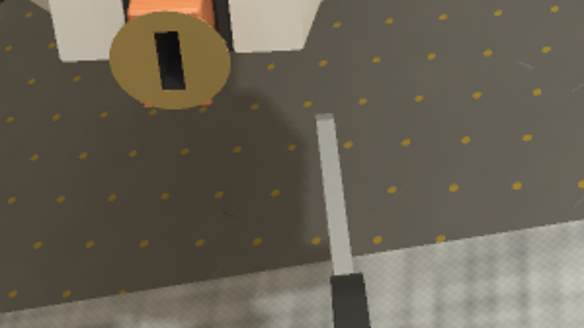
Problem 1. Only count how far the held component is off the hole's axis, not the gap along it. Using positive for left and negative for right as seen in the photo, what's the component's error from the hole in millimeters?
-16.8 mm
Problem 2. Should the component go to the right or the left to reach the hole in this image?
The left
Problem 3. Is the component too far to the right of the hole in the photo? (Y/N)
Y
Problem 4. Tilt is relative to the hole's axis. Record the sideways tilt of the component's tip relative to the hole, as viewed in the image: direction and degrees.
Left, 7°
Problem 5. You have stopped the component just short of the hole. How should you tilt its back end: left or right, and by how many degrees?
Left, 7°
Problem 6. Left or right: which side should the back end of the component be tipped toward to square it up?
Left
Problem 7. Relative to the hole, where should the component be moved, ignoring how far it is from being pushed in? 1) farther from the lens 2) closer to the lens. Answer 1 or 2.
2
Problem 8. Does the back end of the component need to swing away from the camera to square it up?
No
